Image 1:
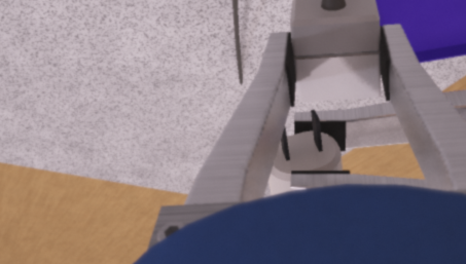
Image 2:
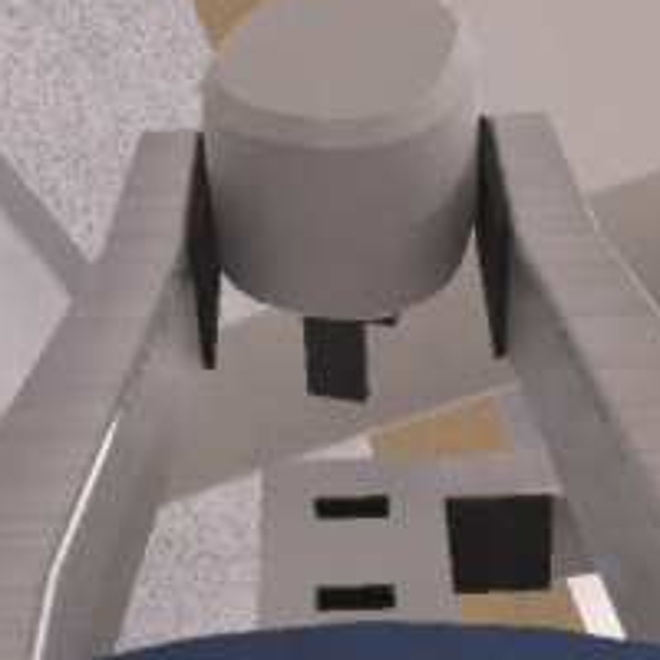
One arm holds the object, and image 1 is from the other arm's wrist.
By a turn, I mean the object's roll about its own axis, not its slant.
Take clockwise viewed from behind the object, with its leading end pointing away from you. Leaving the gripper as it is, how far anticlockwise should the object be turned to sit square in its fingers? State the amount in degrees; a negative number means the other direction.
17
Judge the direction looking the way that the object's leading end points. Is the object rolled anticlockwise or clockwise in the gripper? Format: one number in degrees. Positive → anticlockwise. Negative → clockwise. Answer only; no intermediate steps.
-17
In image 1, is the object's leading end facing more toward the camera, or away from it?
toward
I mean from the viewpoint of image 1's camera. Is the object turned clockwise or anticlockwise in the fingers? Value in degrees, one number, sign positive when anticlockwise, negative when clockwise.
17
